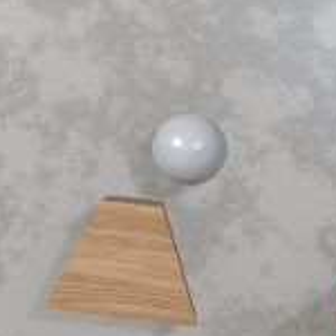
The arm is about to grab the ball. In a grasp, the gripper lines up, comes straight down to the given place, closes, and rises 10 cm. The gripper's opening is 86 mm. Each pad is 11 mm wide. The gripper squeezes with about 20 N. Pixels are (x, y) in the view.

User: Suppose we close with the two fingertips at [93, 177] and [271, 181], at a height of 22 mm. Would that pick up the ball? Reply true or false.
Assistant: false
